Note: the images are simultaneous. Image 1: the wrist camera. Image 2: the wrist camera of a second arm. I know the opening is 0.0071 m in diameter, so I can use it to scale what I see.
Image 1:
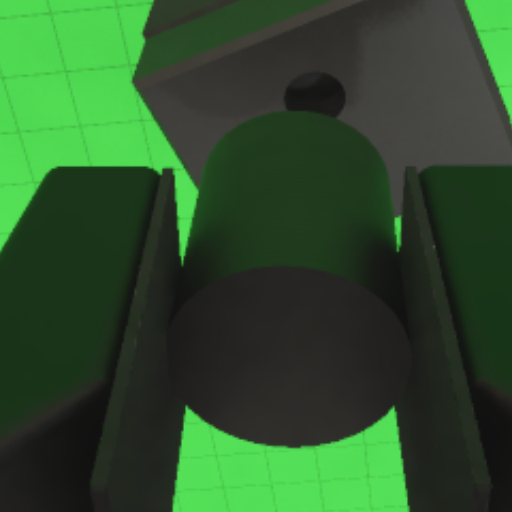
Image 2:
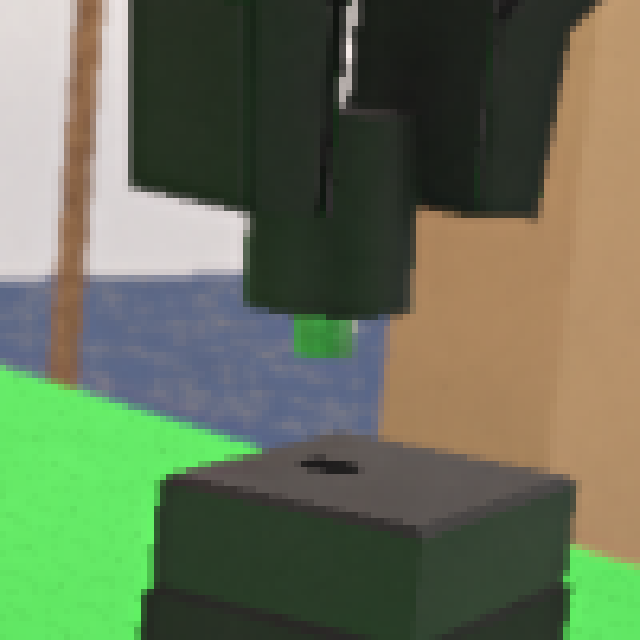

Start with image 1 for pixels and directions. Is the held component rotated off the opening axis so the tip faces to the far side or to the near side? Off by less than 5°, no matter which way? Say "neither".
neither

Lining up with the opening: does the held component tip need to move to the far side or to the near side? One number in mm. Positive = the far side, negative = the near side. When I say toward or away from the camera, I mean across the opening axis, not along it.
0.2

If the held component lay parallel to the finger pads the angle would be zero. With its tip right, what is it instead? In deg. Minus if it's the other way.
2

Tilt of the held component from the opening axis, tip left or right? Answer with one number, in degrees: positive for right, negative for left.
2

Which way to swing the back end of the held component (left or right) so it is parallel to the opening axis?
right
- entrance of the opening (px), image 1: (314, 98)
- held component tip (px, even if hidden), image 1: (296, 160)
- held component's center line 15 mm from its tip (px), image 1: (292, 260)
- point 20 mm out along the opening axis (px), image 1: (321, 208)
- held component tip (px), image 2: (324, 354)
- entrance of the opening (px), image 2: (330, 466)
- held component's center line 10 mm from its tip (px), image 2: (329, 261)
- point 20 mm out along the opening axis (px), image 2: (347, 284)
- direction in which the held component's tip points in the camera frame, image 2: [-0.04, 0.98, 0.18]
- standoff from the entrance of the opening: 12.4 mm
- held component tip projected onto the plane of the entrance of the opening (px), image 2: (313, 466)
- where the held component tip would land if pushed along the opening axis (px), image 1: (295, 98)
